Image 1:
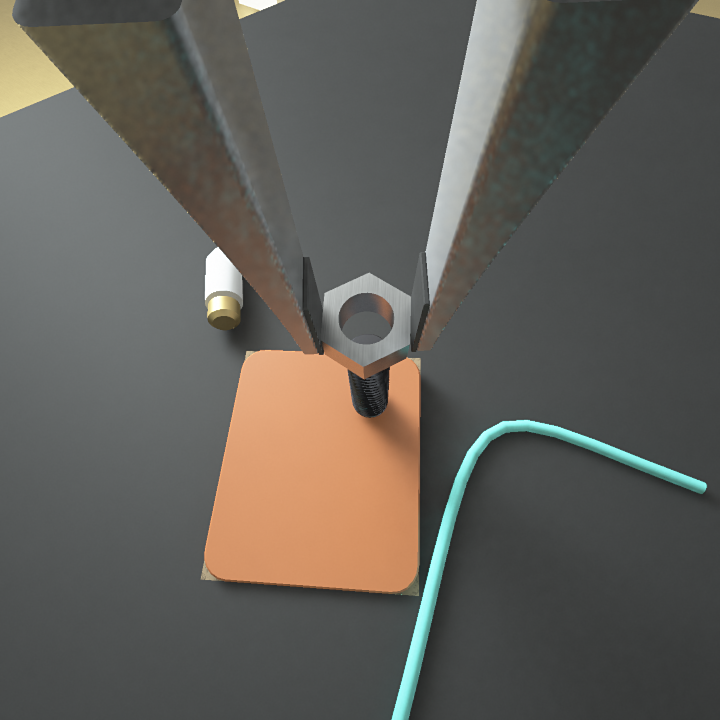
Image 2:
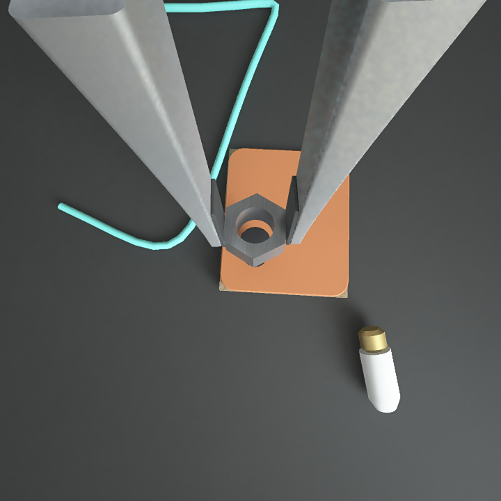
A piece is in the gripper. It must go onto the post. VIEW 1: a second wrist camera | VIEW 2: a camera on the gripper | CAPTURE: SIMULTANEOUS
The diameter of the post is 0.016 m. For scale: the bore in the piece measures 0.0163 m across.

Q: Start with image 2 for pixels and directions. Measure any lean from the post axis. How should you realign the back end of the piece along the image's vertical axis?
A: Tilt it down

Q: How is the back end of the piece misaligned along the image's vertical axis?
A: Tilted up
